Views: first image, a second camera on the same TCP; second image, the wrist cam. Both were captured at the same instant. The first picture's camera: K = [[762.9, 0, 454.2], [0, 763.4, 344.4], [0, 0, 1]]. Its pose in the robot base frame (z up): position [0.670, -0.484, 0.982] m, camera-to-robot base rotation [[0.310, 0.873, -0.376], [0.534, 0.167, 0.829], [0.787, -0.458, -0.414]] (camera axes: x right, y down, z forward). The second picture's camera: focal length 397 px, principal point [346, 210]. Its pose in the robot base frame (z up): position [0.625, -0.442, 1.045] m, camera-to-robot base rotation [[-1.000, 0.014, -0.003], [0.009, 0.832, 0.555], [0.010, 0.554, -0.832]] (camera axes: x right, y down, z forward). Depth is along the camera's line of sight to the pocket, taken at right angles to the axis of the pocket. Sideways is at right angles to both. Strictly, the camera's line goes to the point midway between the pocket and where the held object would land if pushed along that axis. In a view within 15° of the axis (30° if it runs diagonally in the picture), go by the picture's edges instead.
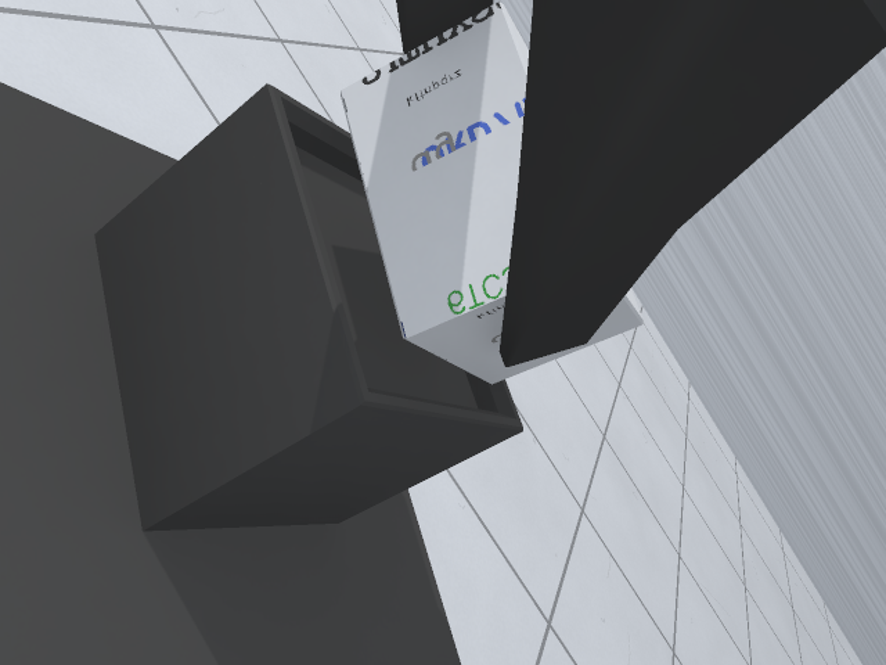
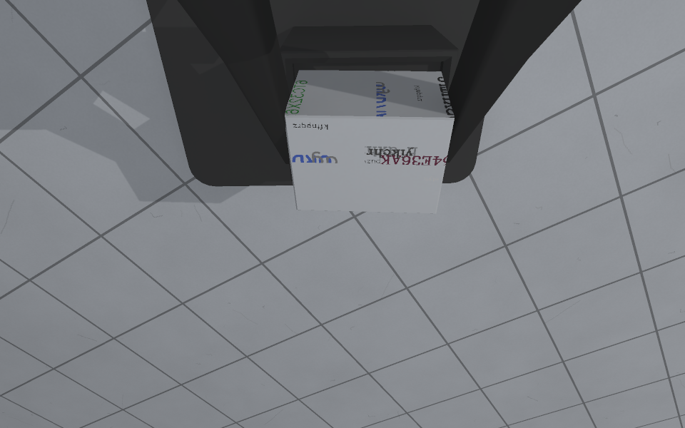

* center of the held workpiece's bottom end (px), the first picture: [418, 246]
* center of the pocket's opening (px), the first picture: [405, 267]
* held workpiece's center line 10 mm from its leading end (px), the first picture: [484, 215]
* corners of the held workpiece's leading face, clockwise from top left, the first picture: [338, 91], [429, 181], [489, 385], [402, 340]
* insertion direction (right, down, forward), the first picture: [-0.79, 0.46, 0.41]
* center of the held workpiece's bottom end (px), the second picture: [368, 118]
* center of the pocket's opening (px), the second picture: [367, 121]
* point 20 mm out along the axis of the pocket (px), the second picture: [371, 152]
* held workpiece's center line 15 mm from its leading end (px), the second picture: [367, 149]
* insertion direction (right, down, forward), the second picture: [-0.01, -0.55, 0.83]
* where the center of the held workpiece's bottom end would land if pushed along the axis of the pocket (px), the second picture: [367, 112]
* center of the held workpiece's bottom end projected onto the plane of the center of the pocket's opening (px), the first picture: [394, 262]
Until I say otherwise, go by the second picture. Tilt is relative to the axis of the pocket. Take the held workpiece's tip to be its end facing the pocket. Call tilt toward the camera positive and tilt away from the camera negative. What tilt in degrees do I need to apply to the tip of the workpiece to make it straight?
-8°
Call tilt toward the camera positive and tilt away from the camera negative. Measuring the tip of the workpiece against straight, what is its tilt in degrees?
+8°
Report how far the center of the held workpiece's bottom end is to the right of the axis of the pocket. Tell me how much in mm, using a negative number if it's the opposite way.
0
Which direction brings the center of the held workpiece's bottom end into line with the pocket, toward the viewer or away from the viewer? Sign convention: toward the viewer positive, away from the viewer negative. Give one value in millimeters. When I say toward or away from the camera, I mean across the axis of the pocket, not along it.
-3
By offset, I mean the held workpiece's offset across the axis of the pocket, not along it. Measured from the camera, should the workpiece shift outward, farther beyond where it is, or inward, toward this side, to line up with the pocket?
Outward
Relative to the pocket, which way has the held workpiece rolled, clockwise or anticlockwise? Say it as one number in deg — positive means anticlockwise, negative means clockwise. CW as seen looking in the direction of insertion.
0
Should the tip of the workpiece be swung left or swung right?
It should be swung left.
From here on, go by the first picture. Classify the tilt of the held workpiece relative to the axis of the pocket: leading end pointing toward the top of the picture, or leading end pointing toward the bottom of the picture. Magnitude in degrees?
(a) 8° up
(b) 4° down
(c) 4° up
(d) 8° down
a
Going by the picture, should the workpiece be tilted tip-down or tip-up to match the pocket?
tip-down
